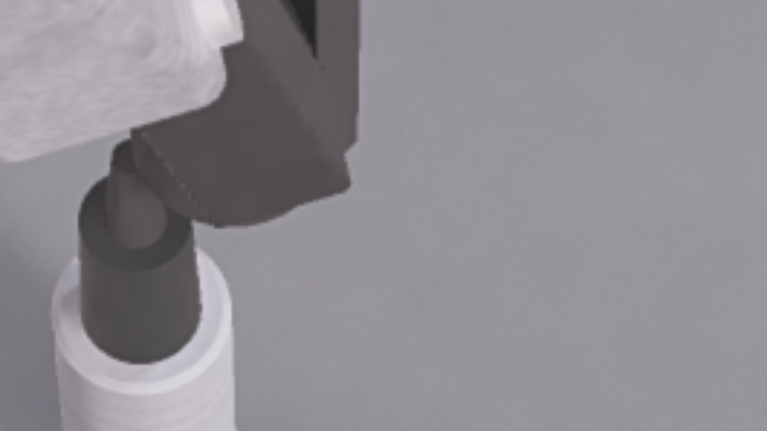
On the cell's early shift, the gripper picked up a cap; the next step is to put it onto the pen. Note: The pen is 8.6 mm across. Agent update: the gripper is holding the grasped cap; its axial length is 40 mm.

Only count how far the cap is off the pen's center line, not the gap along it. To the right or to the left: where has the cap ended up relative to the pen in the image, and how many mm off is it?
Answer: To the right, 7 mm
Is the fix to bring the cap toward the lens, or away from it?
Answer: Toward the lens, 1 mm.
